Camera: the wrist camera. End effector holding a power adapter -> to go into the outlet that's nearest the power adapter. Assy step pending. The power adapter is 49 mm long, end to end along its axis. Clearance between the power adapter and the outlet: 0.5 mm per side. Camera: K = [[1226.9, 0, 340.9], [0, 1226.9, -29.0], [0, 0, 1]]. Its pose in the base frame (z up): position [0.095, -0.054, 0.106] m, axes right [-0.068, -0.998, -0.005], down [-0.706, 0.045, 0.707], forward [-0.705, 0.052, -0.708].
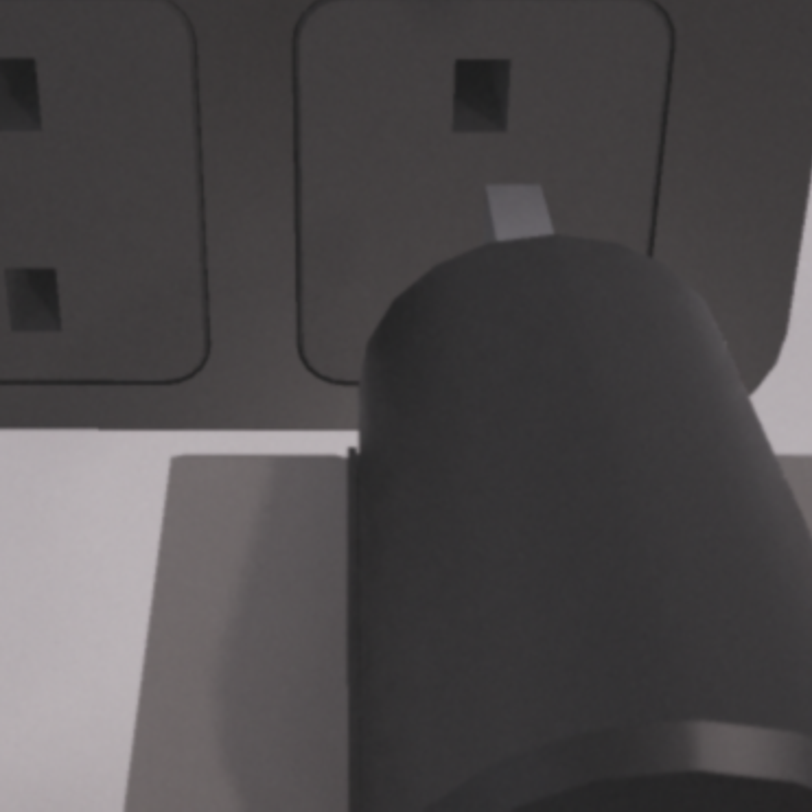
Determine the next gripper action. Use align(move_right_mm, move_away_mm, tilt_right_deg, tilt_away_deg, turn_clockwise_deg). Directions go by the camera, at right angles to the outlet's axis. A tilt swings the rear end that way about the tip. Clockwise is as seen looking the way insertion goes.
align(-0.1, 0.0, 0, 0, 0)

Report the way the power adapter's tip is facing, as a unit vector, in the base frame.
[-0.41, 0.03, -0.91]

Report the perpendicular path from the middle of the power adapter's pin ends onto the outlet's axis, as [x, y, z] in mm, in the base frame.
[0.0, 0.1, 0.0]

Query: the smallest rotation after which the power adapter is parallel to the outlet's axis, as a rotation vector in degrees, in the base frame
[0, 0, 0]

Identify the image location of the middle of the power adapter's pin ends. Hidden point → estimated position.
[503, 340]

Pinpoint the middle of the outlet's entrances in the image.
[476, 202]

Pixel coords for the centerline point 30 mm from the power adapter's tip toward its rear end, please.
[568, 689]

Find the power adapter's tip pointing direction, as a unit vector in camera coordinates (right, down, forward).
[0.00, -0.36, 0.93]

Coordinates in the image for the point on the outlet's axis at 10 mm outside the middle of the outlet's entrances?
[487, 264]

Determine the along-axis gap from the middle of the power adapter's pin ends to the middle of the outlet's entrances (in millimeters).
20.2 mm

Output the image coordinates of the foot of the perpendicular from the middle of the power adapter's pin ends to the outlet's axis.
[501, 340]

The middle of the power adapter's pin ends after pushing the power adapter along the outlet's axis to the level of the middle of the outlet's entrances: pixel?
[477, 201]
